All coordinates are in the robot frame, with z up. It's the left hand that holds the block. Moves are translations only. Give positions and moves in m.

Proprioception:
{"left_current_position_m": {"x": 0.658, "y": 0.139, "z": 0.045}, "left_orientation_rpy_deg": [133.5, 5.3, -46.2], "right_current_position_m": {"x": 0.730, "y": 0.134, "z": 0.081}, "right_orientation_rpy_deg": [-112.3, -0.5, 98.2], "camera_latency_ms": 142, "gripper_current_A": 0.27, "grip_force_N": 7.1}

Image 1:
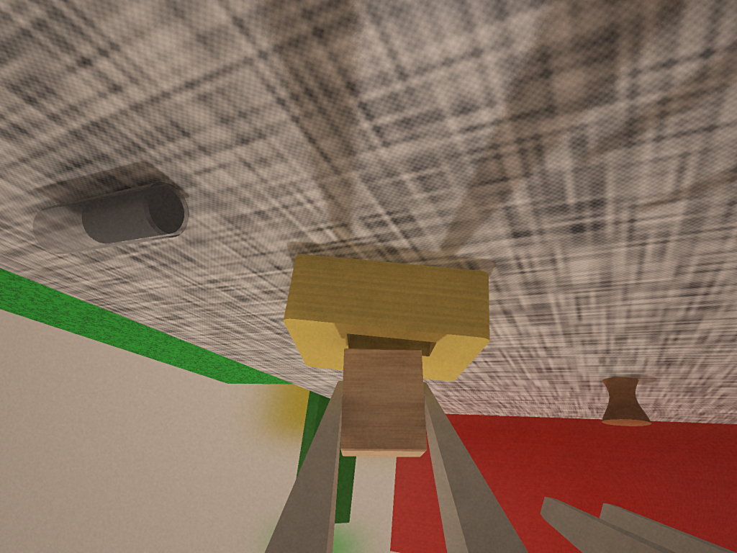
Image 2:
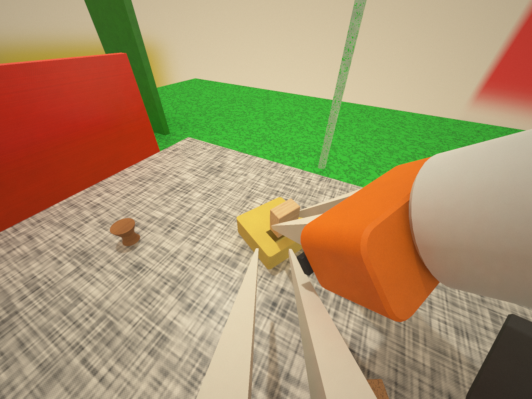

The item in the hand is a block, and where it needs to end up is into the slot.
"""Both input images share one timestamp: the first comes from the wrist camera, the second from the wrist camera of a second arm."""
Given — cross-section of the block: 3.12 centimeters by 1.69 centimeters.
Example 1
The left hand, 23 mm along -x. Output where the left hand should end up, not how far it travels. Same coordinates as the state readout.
{"x": 0.635, "y": 0.139, "z": 0.045}
